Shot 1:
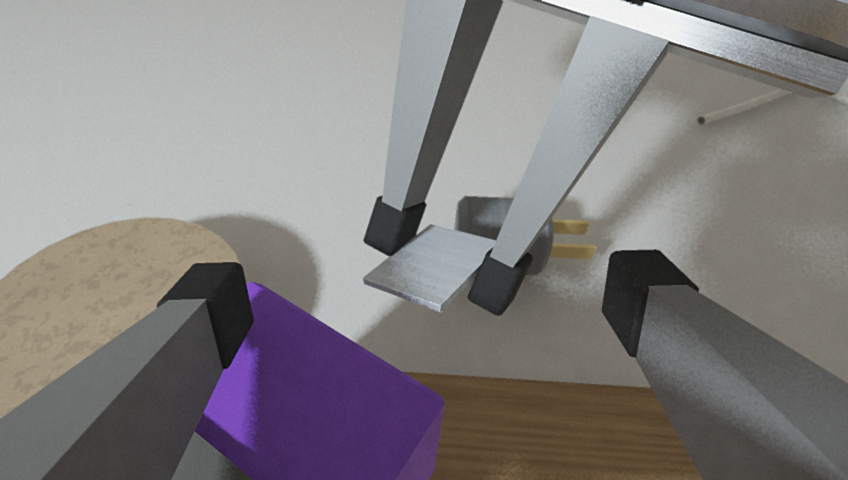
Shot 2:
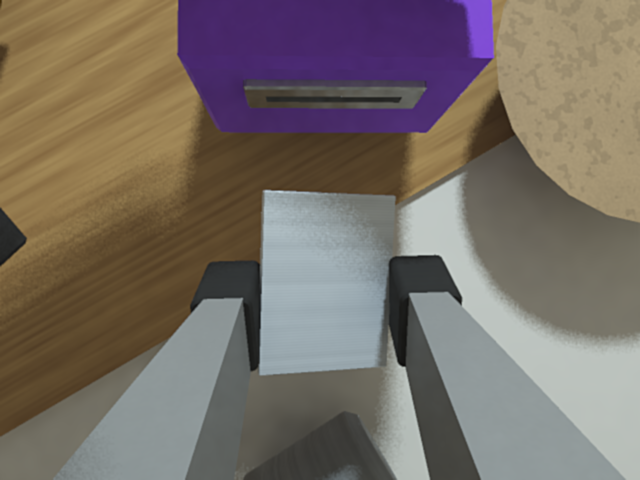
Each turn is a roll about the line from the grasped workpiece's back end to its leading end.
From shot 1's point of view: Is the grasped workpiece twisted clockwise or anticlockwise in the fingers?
anticlockwise
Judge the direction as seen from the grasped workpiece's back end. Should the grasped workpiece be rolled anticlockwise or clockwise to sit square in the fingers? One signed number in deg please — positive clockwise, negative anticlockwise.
-17
